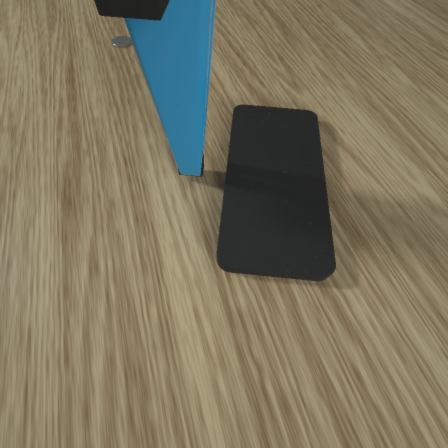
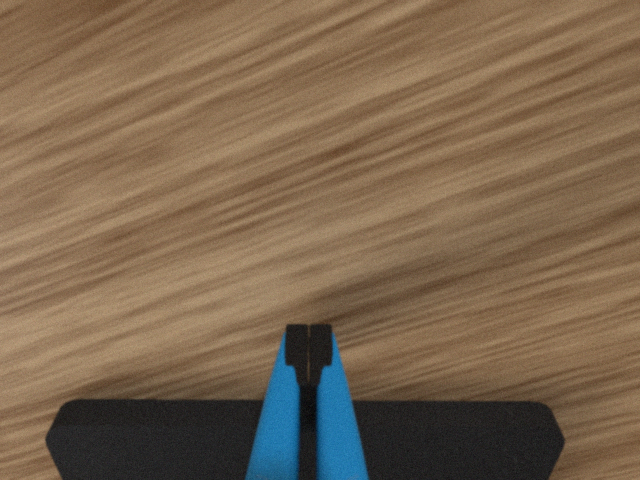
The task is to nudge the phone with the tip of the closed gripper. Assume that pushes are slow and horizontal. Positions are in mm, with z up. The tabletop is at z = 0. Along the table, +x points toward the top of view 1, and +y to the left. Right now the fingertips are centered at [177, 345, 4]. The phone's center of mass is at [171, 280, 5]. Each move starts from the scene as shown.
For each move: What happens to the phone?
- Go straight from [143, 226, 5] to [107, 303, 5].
It slides, and turns clockwise by about 35° (seen from above).
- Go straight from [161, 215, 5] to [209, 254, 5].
It slides, and turns counterclockwise by about 15° (seen from above).
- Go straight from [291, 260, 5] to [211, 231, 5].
It slides, and turns clockwise by about 20° (seen from above).
